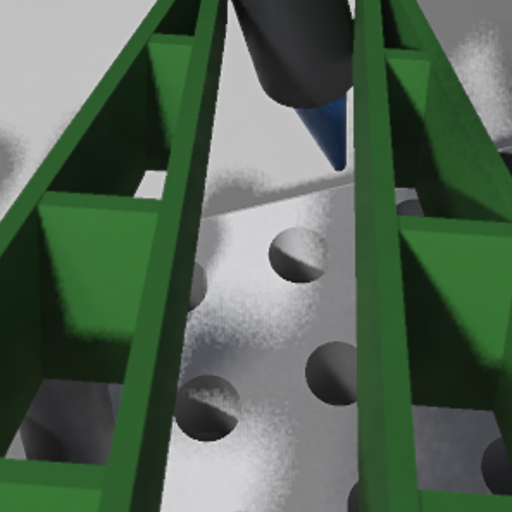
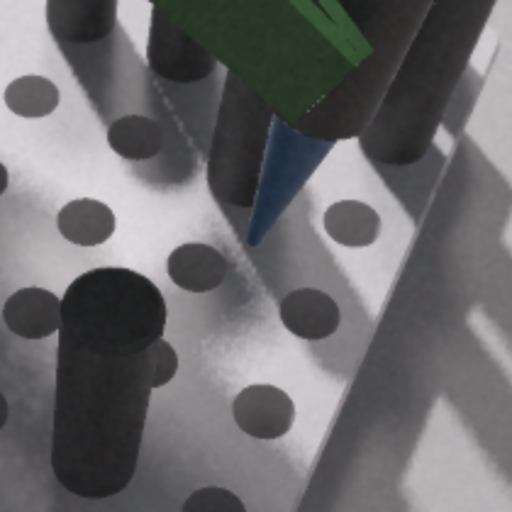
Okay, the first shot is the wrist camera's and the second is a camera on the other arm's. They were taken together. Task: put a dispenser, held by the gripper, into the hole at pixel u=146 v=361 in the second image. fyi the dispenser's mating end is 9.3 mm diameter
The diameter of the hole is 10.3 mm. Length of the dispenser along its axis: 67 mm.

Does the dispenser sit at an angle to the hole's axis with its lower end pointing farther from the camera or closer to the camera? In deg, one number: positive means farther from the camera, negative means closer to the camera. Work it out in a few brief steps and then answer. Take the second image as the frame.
If it were straight, the dispenser would be seen about 38° from end-on
It's seen about 49° from end-on
Its tail end leans 49 - 38 = 11° farther from the camera, so its lower end points closer to the camera
Final answer: -11
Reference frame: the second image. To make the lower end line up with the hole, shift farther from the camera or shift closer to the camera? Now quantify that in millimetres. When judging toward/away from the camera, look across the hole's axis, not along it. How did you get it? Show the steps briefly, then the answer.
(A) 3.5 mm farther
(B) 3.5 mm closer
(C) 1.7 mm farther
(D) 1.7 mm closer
The second image: lower end at (252, 241), hole at (146, 361)
The first image: lower end at (339, 165), hole at (338, 373)
Let g be the gap along the axis, d the offset away from the second image's camera, and s the offset to the right in the second image
s ≈ 11.0 mm
In the second image it looks 18.0 mm out along the axis: 0.52 g + 0.85 d - 0.04 s = 18.0
In the first image it looks 26.8 mm out along the axis: 0.41 g - 0.56 d + 0.72 s = 26.8
Solving: g = 41.2 mm, d = -3.5 mm
Final answer: A
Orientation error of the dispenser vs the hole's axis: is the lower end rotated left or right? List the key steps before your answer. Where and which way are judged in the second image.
Lower end at (252, 241)
30 mm back along its center line: (340, 50)
If it were straight, that would be at (301, 76)
The difference has a component of 33.8 px right
At about 9.06 px/mm, that's 33.8 / 9.06 = 3.7 mm
Its tail end leans asin(3.7 / 30) = 7° that way, so its lower end points left
Final answer: Left
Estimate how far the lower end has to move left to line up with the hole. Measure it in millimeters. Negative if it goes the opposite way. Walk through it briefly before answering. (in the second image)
Lower end at (252, 241), hole at (146, 361)
Gap along the axis ≈ 41.1 mm
Pushed straight in, it lands at (208, 393)
Its miss has a component of 67.2 px right
Scale that way ≈ 6.1 px/mm
Offset = 67.2 / 6.1 = 11.0 mm
Final answer: 11.0
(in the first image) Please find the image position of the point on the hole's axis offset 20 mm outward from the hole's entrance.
(347, 313)
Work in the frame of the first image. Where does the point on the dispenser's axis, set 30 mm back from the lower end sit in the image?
(299, 31)
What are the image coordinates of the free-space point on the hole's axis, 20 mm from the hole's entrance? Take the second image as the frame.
(159, 292)
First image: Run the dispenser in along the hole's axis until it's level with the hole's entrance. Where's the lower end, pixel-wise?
(322, 304)
